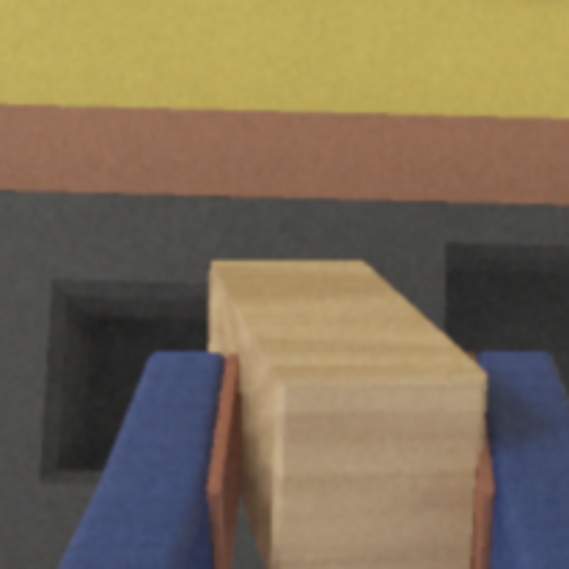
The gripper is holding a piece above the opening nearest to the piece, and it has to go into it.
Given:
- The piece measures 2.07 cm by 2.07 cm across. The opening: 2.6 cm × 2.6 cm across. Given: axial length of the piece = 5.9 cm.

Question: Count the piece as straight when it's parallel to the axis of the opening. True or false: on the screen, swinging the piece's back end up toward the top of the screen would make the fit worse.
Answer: False
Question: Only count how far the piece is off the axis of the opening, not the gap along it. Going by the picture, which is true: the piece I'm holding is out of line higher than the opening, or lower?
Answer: higher
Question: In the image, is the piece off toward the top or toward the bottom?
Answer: Top
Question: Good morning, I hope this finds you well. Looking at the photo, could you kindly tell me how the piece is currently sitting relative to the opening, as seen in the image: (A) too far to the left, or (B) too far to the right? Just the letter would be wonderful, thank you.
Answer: B
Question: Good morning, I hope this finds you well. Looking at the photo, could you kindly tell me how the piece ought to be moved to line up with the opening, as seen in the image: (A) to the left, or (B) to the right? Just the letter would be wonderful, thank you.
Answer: A
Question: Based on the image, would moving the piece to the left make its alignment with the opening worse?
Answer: No
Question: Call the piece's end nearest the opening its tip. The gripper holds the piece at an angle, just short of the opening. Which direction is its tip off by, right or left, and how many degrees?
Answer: Left, 12 degrees
